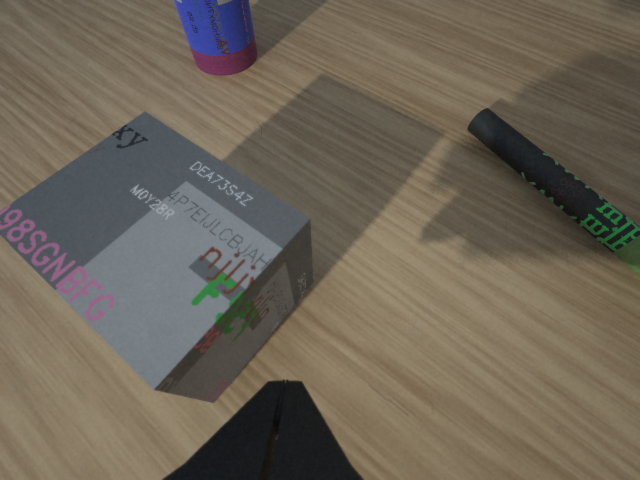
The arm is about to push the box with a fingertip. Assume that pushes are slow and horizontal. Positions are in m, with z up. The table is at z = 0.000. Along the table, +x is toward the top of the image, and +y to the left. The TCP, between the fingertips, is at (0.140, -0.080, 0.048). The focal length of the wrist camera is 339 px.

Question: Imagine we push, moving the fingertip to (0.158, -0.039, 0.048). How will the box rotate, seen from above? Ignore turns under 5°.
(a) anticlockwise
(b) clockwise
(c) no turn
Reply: b
